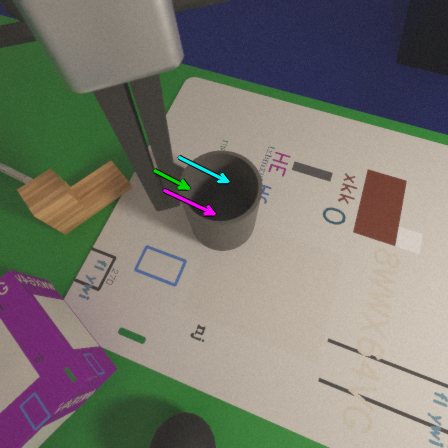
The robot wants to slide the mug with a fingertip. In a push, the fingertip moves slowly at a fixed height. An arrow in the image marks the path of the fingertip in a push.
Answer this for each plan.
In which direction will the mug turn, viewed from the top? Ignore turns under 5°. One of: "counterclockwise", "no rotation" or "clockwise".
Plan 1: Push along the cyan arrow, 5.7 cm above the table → clockwise
